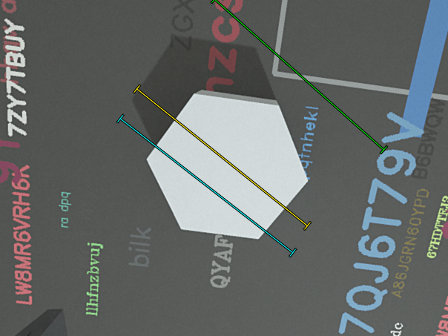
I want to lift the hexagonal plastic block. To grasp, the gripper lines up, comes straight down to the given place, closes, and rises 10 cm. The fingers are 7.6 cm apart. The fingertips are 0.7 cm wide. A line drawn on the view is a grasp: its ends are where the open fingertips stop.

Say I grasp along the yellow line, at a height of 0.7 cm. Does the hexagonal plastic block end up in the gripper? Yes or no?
Yes
